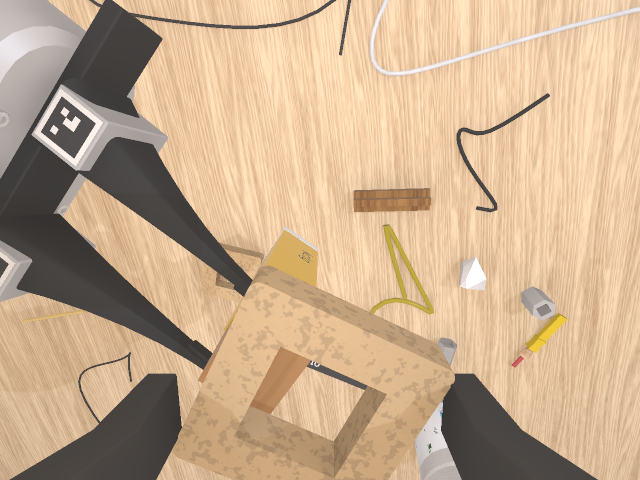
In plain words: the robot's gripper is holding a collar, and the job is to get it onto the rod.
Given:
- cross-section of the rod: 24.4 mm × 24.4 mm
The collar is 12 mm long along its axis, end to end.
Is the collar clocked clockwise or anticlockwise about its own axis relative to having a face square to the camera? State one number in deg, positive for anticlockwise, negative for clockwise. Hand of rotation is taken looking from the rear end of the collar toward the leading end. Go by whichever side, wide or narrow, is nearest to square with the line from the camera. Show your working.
Across its leading end, its midline runs from (222, 345) to (395, 421)
Square to the camera, that would run from (215, 376) to (406, 391)
So it's rolled about 22° clockwise
Final answer: -22
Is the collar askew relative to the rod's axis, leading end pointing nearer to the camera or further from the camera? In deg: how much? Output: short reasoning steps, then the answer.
If it were straight, the collar would be seen about 34° from end-on
It's seen about 36° from end-on
Its rear end leans 36 - 34 = 2° further from the camera, so its leading end points nearer to the camera
Final answer: nearer, 2 degrees
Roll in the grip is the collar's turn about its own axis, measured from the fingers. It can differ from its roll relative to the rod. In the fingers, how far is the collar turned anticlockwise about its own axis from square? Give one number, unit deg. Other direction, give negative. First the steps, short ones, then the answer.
Across its leading end, its midline runs from (222, 345) to (395, 421)
Square in the fingers, that would run from (215, 383) to (407, 385)
So it's rolled about 26° clockwise
Final answer: -26
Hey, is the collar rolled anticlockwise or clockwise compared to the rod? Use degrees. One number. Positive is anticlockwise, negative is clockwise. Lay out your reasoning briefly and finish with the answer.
Across its leading end, its midline runs from (222, 345) to (395, 421)
Matched to the rod, that would run from (229, 334) to (387, 431)
So it's rolled about 9° anticlockwise
Final answer: 9
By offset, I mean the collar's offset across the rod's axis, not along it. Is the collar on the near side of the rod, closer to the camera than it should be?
Yes
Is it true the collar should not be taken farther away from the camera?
No
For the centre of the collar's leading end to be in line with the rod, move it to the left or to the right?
left
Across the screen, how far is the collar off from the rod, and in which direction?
16.9 mm to the right
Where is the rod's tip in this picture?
(253, 371)
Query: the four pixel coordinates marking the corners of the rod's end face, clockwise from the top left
(240, 318), (310, 361), (265, 420), (197, 380)
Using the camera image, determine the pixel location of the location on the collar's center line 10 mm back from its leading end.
(309, 409)
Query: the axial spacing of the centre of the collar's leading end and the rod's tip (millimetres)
10.3 mm
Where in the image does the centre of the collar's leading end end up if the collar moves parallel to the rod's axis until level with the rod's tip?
(312, 364)
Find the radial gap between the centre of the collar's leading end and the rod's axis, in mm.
17.8 mm
